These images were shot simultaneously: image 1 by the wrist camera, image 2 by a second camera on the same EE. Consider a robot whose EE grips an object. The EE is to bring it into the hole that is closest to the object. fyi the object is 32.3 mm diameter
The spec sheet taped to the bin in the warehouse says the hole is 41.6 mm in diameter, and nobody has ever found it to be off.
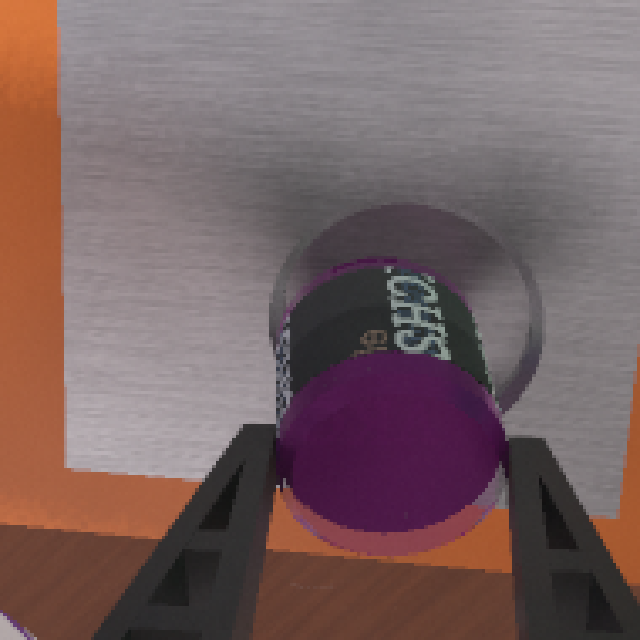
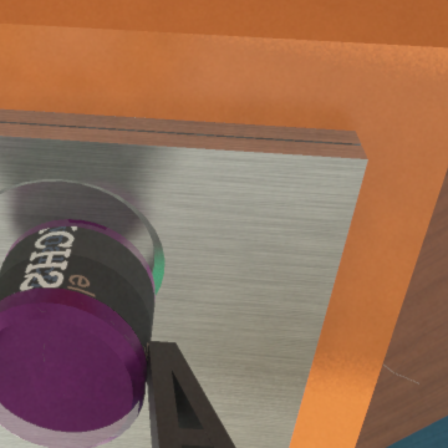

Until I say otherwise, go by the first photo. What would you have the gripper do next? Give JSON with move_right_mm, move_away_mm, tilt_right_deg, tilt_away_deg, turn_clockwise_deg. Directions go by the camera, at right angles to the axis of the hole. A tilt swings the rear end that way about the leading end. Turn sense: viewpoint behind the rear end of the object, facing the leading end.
{"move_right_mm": 4.6, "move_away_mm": 0.0, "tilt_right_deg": -7, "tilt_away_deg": -9, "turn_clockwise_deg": 0}
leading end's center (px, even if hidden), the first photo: (376,336)
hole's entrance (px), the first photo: (405,326)
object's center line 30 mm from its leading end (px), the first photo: (393,464)
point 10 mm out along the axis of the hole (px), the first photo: (404,354)
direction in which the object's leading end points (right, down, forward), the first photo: [-0.03, -0.40, 0.92]
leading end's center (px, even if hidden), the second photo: (78,281)
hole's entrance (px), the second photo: (57,264)
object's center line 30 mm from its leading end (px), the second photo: (55,376)
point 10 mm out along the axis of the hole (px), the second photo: (55,297)
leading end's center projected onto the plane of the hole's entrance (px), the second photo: (78,266)
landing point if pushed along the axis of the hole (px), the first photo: (377,323)
